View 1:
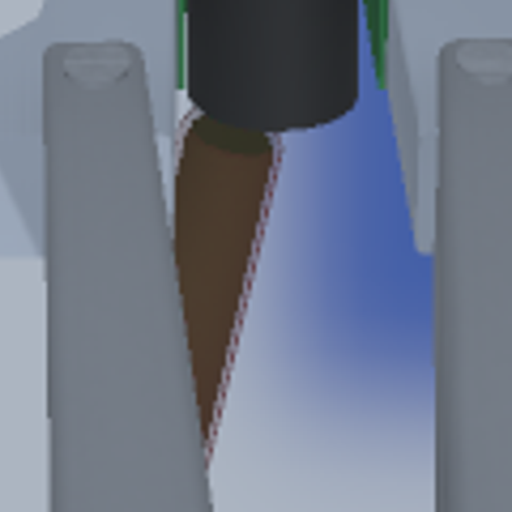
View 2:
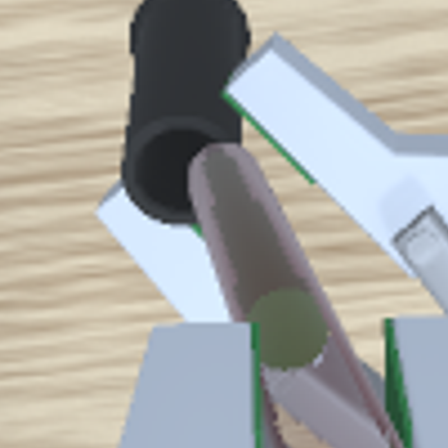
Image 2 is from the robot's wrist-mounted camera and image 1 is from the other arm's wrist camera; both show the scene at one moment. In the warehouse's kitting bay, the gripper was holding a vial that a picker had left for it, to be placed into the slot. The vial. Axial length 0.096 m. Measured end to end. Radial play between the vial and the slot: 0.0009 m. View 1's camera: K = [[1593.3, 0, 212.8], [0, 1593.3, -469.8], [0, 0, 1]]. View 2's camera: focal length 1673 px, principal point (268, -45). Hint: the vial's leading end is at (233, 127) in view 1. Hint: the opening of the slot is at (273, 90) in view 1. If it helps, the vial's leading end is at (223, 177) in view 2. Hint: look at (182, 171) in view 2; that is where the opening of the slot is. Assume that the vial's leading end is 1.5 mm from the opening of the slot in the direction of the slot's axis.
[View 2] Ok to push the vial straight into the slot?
No. Tilt the vial's tail end 6° to the left and 11° away from the viewer, pivoting on its tip. Move the vial 5.2 mm to the left. Then push it straight in.
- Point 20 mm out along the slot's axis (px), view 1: (273, 303)
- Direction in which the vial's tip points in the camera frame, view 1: [0.21, -0.97, -0.16]
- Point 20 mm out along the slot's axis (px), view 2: (177, 249)
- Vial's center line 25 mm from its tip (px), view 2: (248, 237)
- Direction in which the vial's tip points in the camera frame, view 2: [-0.13, -0.13, 0.98]
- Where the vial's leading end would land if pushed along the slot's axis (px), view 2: (223, 171)
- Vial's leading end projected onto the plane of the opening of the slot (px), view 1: (233, 110)
